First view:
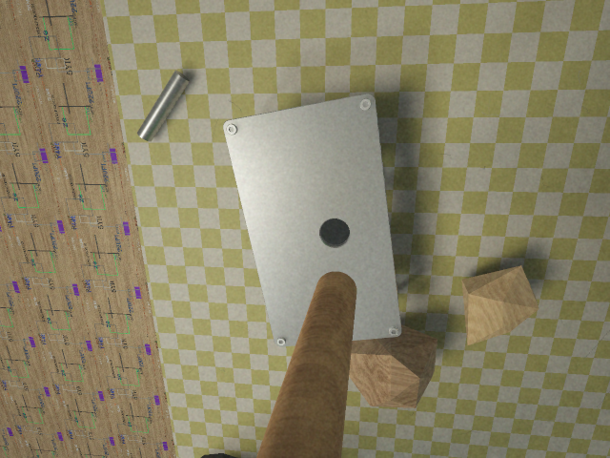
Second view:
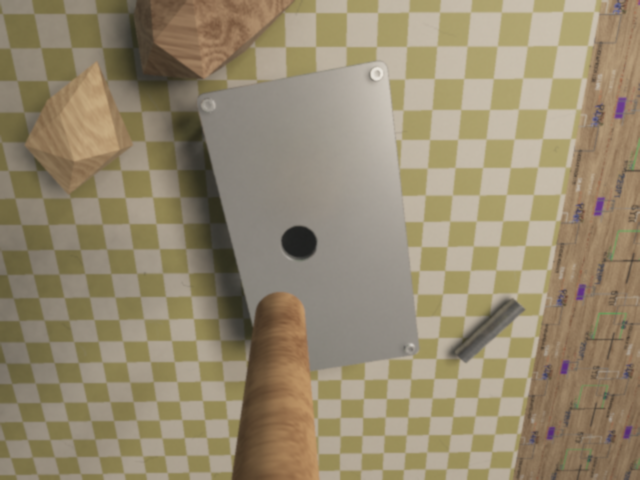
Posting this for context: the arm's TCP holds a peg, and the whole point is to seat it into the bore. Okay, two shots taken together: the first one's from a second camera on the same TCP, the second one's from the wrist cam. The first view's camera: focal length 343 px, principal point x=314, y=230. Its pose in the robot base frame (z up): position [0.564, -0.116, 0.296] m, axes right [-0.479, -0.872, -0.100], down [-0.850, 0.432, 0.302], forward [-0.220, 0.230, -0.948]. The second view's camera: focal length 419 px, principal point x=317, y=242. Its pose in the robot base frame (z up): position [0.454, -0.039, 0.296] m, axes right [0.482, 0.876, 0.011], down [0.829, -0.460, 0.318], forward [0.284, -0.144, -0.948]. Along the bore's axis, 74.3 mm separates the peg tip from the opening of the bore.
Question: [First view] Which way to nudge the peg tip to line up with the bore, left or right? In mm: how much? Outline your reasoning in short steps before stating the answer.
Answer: Leading end at x=336, y=290, bore at x=334, y=233
Gap along the axis ≈ 74.3 mm
Pushed straight in, it lands at x=341, y=233
Its miss has a component of 6.4 px right
Scale that way ≈ 1.64 px/mm
Offset = 6.4 / 1.64 = 3.9 mm
=> left, 3.9 mm
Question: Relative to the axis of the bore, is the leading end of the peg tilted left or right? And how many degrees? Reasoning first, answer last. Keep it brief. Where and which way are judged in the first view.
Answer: Leading end at x=336, y=290
50 mm back along its center line: x=317, y=374
If it were straight, that would be at x=328, y=376
The difference has a component of 11.2 px left
At about 3.72 px/mm, that's 11.2 / 3.72 = 3.0 mm
Its rear end leans asin(3.0 / 50) = 3° that way, so its leading end points right
=> right, 3°
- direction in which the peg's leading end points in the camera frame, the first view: [0.16, -0.29, 0.94]
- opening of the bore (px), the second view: x=298, y=243
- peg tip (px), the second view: x=280, y=314
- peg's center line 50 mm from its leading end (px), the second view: x=277, y=423
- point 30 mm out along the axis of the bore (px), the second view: x=296, y=265
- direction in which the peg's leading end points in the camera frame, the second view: [-0.07, -0.32, 0.94]
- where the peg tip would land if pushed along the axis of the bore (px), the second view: x=290, y=243
